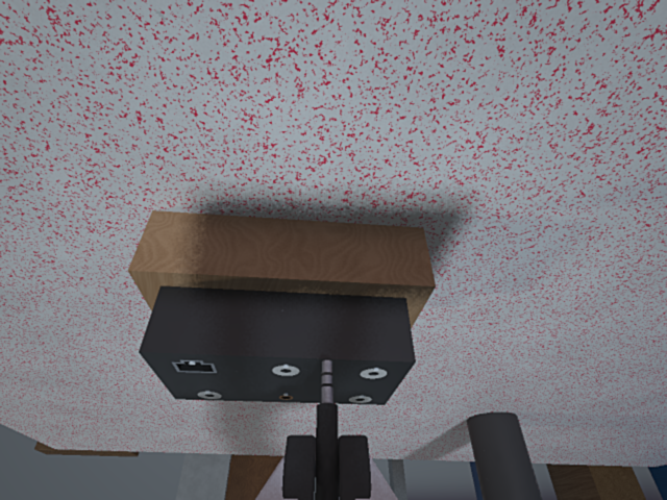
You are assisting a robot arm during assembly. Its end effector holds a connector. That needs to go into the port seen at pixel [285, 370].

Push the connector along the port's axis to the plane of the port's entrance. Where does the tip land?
(327, 353)

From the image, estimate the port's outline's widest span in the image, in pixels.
11 px

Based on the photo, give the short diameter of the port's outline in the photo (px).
4 px

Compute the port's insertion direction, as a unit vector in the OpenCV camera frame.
[0.00, -0.79, 0.61]

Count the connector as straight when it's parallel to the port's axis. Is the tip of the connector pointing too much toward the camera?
Yes

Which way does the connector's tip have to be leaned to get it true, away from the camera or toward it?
Away

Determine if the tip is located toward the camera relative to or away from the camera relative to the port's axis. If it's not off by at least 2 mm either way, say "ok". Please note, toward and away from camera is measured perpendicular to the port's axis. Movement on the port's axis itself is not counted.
Toward

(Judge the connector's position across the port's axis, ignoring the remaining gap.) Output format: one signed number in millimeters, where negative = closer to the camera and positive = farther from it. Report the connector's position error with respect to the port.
-16.4

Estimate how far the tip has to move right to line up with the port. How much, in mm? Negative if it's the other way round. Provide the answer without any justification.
-14.1

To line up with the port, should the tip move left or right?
Left

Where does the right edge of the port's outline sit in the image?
(291, 370)

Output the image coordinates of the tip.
(327, 360)

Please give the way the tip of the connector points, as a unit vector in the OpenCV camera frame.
[0.00, -0.82, 0.57]
